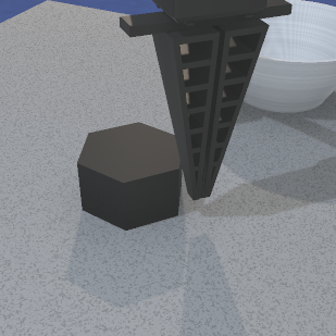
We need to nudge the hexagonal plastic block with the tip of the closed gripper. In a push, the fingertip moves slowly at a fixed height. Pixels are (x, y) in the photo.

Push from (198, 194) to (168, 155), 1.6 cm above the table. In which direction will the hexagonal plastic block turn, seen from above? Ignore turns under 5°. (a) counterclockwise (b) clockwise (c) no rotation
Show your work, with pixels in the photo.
In the photo, it goes mostly up.
The center of mass is at (132, 173).
The push's line passes right of the center of mass.
Pushing up, right of the center of mass, turns it counterclockwise.
Answer: a
